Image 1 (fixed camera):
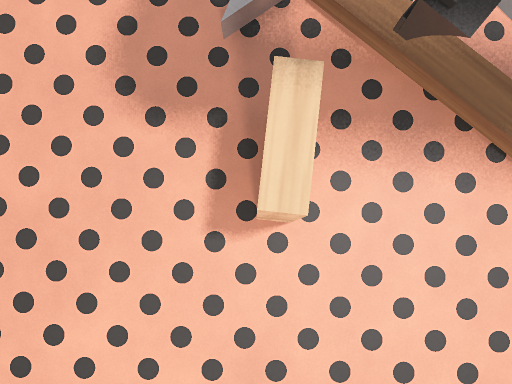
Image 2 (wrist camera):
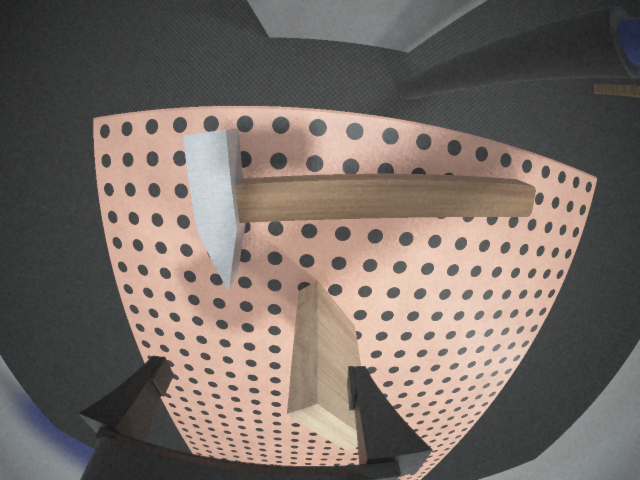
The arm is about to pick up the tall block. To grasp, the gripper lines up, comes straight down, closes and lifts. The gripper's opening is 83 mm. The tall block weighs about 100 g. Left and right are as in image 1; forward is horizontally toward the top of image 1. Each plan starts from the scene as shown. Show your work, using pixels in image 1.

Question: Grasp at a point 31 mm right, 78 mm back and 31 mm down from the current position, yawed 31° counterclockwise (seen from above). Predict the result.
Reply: Open fingertips: [295, 140] and [477, 169]
Their height above the table: 101 mm
Way in: a finger hits the tall block at [292, 144].
Answer: A finger hits the tall block on the way in.

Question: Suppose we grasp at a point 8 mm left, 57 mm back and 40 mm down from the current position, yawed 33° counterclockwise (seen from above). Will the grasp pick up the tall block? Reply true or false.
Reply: Open fingertips: [208, 101] and [384, 124]
Their height above the table: 92 mm
Way in: clear.
The fingers overlap it by 34 mm from their tips.
Width at the pads: 20 mm
Once gripped, the pads press on it head-on.
Weight: about 100 g
Center of mass: [283, 155], 17 mm horizontally from the middle of where it's gripped
The pads can hold that.
Answer: true

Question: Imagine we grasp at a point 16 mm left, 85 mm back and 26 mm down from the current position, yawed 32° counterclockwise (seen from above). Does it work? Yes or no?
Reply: Open fingertips: [188, 154] and [374, 181]
Their height above the table: 106 mm
Way in: clear.
The fingers overlap it by 20 mm from their tips.
Width at the pads: 21 mm
Once gripped, the pads press on it head-on.
Weight: about 100 g
Center of mass: [283, 155], 12 mm horizontally from the middle of where it's gripped
The pads can hold that.
Answer: Yes
